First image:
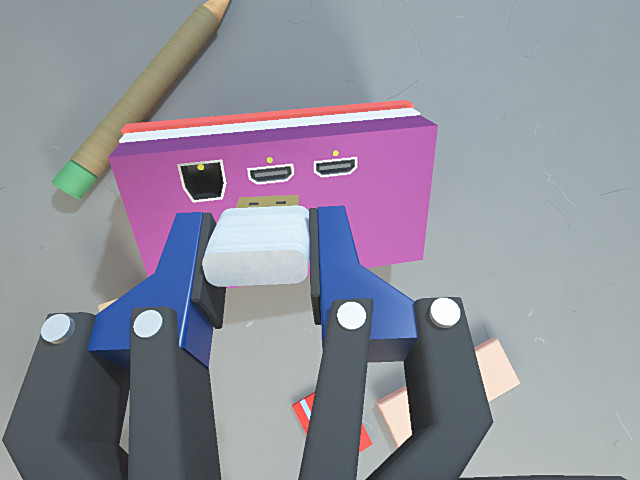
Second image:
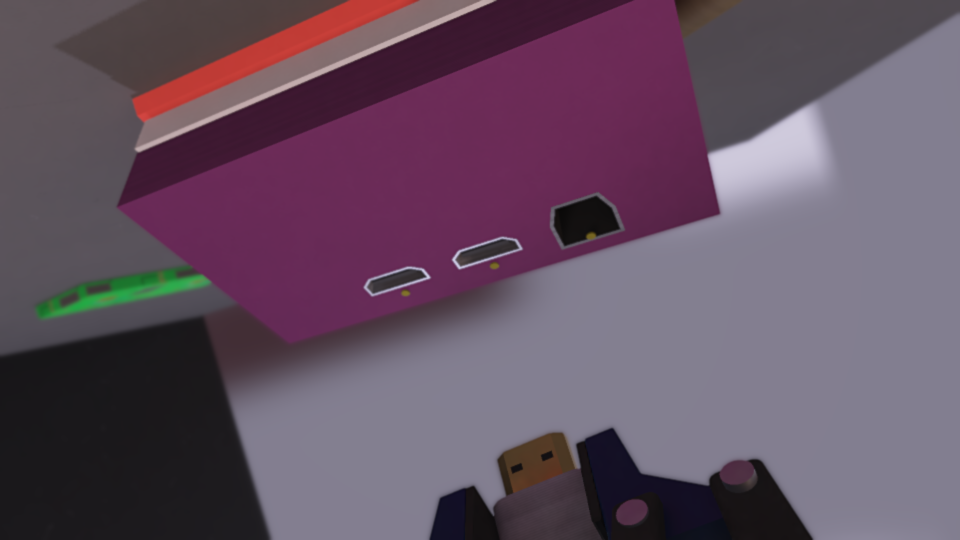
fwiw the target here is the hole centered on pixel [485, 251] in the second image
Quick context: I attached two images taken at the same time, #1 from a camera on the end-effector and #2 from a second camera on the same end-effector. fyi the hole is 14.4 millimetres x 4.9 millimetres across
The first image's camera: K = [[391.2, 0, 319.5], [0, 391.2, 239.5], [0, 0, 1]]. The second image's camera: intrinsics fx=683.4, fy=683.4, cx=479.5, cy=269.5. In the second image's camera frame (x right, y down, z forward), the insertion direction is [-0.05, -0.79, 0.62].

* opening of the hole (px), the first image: (271, 174)
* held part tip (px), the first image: (270, 204)
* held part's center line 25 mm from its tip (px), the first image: (256, 262)
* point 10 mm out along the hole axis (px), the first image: (273, 185)
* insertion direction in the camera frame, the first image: [-0.19, -0.50, 0.85]
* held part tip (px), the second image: (529, 445)
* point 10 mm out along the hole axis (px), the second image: (488, 287)
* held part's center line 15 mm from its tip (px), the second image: (552, 521)
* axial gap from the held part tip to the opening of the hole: 43 mm
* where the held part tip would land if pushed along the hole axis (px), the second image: (511, 270)
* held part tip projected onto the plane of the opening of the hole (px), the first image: (260, 149)

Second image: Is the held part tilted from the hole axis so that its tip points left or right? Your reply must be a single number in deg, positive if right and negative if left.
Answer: -10

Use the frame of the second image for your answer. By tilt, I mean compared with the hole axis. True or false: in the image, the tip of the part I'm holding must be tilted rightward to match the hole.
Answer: True

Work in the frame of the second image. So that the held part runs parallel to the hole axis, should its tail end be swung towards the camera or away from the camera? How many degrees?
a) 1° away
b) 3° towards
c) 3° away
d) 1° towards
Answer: c

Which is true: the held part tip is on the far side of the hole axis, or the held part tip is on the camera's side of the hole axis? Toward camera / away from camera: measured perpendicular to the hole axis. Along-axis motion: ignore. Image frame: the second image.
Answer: far side

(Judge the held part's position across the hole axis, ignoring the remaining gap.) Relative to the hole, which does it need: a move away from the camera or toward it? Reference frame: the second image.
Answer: toward

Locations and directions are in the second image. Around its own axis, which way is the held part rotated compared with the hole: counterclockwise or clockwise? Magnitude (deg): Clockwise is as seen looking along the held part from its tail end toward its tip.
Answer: 0°

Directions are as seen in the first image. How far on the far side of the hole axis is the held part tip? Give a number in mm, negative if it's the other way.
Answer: -9

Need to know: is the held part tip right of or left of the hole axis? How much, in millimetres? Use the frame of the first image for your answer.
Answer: left, 2 mm

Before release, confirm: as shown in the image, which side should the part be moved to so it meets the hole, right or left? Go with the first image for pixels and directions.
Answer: Right
